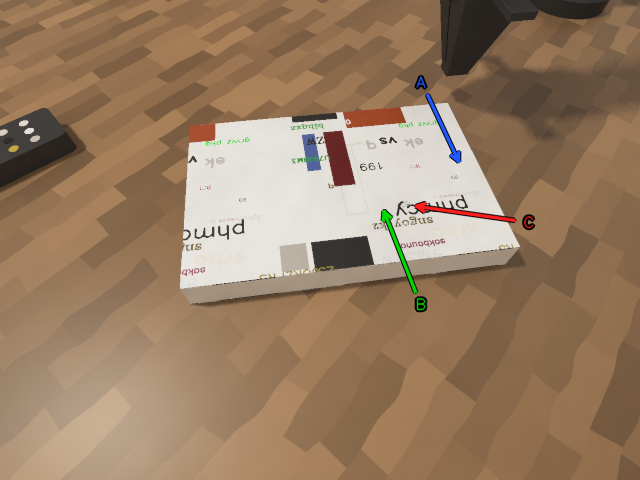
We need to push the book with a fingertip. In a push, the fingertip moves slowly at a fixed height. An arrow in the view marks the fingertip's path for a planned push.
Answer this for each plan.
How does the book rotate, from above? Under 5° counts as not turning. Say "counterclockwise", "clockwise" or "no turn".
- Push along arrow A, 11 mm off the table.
clockwise
